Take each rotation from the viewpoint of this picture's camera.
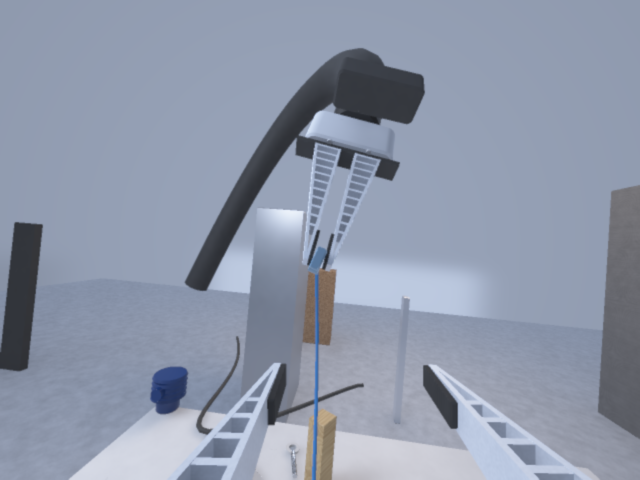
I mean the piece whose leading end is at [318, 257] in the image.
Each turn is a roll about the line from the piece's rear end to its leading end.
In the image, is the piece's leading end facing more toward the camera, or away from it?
Toward
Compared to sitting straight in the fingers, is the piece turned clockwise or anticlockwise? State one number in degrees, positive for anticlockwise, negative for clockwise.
-9
